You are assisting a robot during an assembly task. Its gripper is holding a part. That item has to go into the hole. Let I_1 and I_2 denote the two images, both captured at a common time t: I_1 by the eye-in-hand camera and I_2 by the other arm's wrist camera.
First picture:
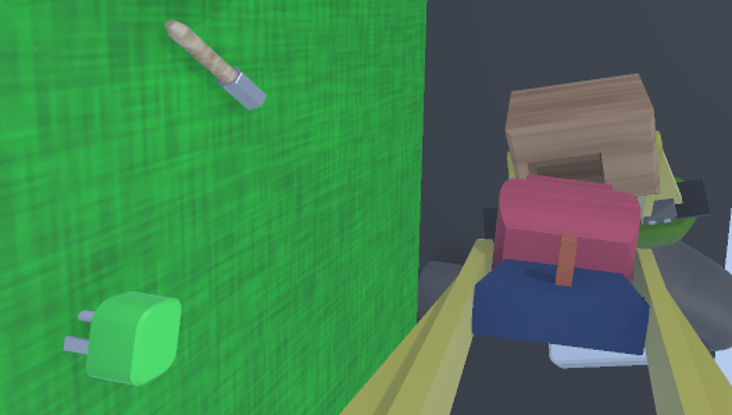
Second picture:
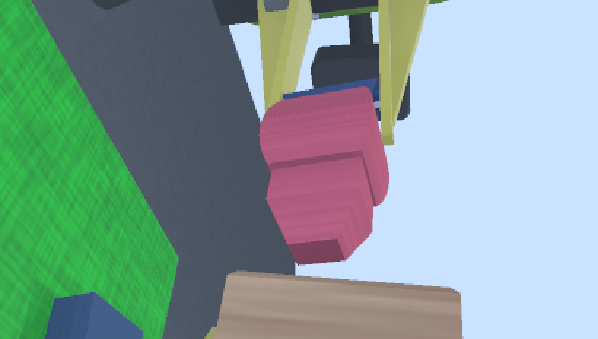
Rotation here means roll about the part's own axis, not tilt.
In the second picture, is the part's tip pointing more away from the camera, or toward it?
toward
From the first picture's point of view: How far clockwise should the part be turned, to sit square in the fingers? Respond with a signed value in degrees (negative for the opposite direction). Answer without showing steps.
-4
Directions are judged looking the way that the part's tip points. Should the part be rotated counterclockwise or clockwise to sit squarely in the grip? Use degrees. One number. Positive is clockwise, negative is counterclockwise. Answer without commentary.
-4
